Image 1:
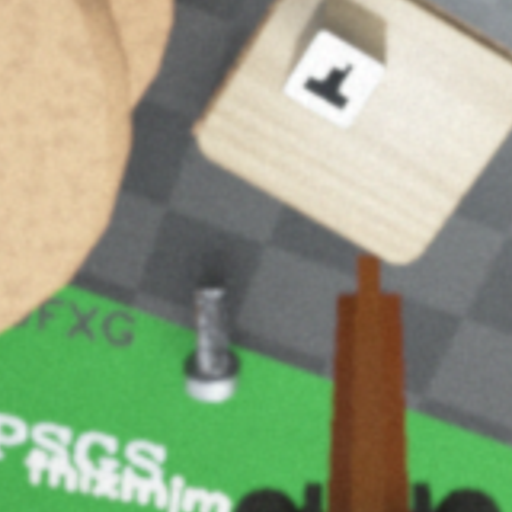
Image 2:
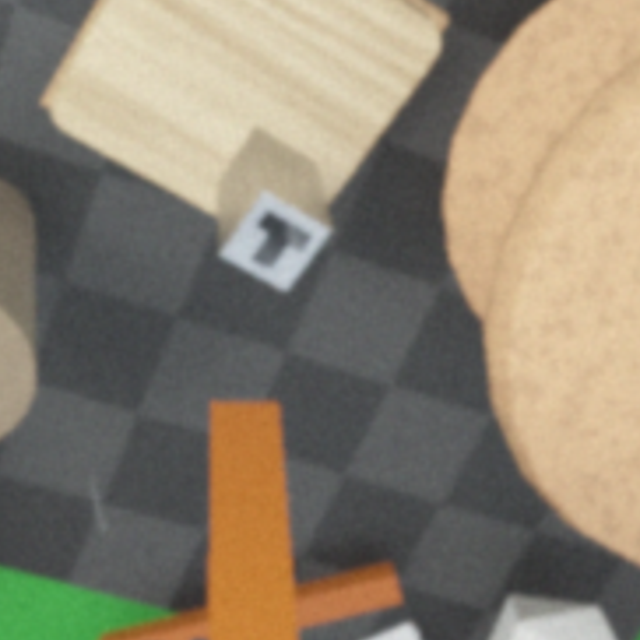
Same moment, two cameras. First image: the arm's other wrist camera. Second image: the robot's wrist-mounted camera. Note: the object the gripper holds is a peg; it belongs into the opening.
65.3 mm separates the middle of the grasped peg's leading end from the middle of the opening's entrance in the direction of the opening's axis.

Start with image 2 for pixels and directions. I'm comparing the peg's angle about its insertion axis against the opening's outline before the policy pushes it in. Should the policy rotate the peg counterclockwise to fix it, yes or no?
No.
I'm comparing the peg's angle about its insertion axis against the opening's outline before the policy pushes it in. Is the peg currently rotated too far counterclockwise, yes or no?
Yes.
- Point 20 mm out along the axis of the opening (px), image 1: x=328, y=120
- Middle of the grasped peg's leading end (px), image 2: x=244, y=429
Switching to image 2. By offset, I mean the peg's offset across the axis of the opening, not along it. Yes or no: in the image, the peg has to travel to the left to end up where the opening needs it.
No
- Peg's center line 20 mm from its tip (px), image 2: x=247, y=521
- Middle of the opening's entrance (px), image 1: x=334, y=80
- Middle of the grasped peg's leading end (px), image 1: x=369, y=283
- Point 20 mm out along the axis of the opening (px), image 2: x=282, y=298
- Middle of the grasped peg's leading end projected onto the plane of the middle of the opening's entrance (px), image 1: x=376, y=107
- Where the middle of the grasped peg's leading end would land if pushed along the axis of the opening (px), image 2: x=230, y=217
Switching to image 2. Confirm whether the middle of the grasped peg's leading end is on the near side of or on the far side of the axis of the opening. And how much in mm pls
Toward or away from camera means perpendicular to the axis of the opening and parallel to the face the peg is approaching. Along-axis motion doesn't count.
Near side, 6.3 mm
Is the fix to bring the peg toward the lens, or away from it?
Away from the lens, 6.3 mm.
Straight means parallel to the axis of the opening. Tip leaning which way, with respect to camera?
Away from the camera.
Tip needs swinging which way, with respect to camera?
Toward the camera.
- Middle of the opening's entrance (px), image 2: x=275, y=244
